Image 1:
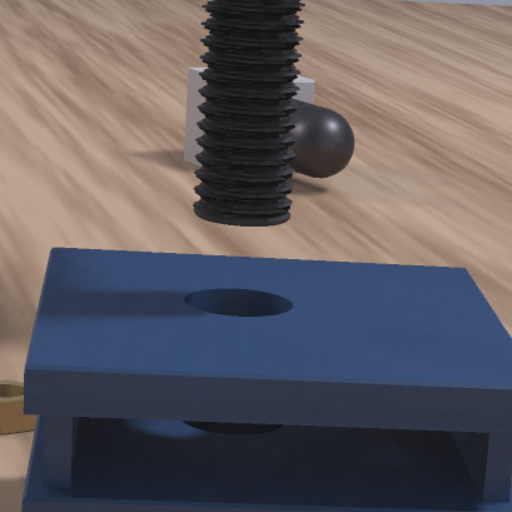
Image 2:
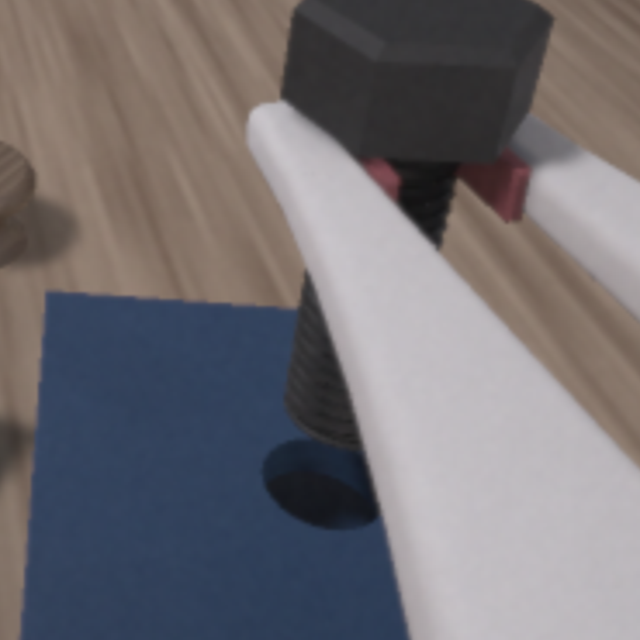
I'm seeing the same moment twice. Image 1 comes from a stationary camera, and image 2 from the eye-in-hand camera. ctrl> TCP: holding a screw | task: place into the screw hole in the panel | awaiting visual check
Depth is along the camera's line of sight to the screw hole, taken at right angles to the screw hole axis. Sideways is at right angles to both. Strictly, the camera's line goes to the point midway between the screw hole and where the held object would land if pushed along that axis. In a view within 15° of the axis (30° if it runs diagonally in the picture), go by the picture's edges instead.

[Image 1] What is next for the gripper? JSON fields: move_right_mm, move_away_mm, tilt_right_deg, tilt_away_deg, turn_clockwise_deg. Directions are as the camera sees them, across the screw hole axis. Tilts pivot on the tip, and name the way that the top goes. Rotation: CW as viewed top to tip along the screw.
{"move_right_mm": 0.2, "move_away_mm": 0.2, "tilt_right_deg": 0, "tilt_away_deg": 0, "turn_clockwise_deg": 0}
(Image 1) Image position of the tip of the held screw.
(242, 216)
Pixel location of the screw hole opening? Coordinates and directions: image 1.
(238, 302)
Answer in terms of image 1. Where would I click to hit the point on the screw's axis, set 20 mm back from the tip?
(251, 45)
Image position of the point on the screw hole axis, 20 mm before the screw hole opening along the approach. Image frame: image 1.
(248, 136)
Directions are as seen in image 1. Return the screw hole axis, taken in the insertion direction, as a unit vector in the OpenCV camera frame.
[-0.08, 0.94, 0.32]
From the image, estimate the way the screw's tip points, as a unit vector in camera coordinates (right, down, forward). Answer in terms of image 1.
[-0.08, 0.94, 0.32]
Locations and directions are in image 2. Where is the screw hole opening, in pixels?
(323, 482)
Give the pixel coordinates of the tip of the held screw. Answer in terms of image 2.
(339, 411)
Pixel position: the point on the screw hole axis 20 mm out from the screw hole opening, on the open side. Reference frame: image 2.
(351, 345)
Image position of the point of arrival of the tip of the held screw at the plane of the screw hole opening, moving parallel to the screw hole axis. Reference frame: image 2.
(325, 481)
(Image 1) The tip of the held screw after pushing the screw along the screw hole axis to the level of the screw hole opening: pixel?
(237, 302)
